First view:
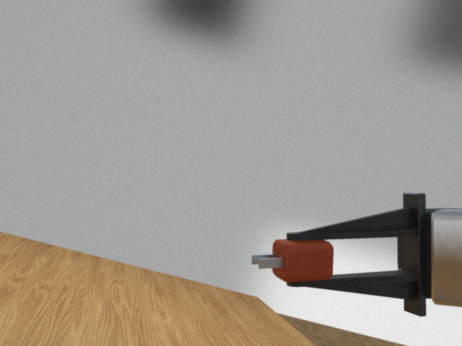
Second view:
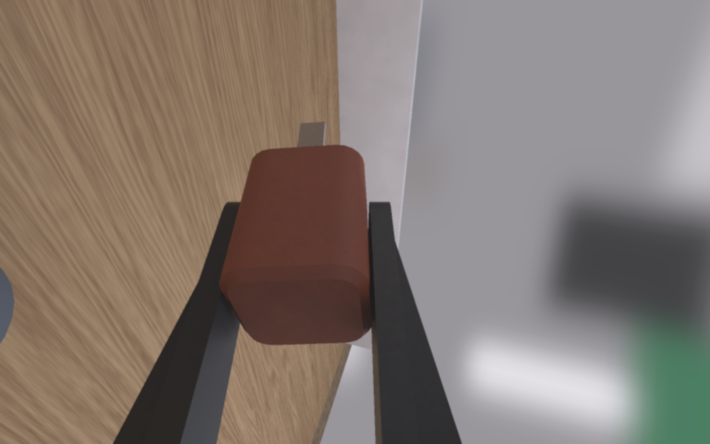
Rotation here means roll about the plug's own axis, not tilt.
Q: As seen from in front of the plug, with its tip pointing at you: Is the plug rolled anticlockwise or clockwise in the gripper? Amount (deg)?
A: Clockwise, 4°
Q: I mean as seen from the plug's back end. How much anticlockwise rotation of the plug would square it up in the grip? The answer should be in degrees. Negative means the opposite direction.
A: -4
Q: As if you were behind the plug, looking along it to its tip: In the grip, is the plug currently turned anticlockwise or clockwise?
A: Anticlockwise
